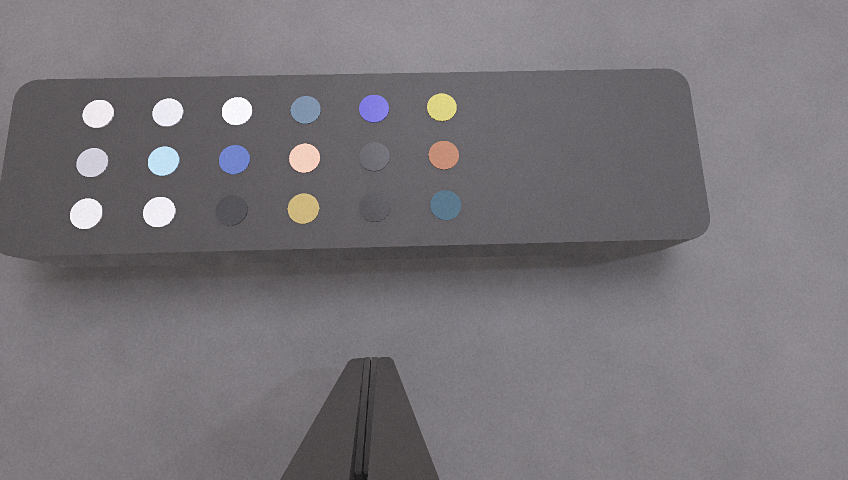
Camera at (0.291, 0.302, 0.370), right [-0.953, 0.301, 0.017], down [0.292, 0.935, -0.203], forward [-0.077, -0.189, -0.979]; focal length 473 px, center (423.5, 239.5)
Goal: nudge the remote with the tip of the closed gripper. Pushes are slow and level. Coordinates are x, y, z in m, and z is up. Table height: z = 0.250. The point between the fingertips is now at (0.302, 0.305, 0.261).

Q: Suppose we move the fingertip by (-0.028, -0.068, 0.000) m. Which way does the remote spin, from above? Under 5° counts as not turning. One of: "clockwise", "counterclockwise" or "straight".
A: counterclockwise

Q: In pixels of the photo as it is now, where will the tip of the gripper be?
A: (403, 68)

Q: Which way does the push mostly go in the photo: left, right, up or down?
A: up

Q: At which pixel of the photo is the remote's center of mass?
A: (361, 170)
